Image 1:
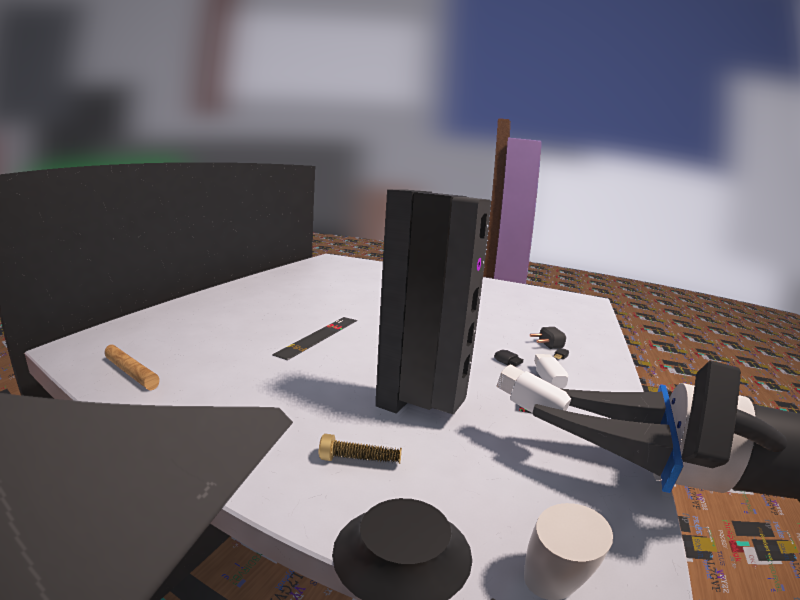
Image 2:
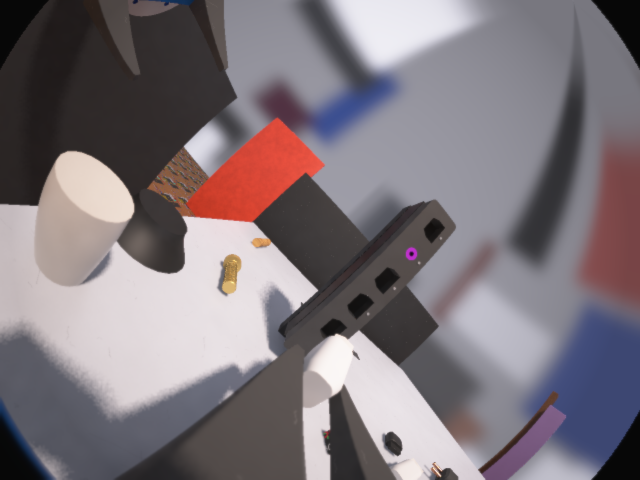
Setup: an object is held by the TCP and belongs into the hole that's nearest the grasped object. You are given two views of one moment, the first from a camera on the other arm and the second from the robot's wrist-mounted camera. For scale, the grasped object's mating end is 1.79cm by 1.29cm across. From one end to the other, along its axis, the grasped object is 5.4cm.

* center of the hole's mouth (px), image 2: [332, 329]
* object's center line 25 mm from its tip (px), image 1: [530, 392]

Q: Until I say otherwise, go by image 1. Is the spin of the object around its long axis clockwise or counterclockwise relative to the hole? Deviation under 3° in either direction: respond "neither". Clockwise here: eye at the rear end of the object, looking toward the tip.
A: neither

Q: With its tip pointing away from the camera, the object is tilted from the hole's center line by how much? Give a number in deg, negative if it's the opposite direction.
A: +10.9
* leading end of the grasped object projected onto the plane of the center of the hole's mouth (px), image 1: [465, 367]
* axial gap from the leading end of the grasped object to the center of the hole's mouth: 29.7 mm
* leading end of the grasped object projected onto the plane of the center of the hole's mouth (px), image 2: [332, 329]
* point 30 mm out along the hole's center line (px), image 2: [335, 347]
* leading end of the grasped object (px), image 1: [502, 377]
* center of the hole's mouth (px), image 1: [465, 367]
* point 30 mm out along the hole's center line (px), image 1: [503, 376]
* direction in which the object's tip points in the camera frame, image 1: [-0.70, -0.37, 0.61]
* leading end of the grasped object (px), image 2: [335, 347]

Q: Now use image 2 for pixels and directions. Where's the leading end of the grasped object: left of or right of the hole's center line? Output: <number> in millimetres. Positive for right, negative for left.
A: -0.1
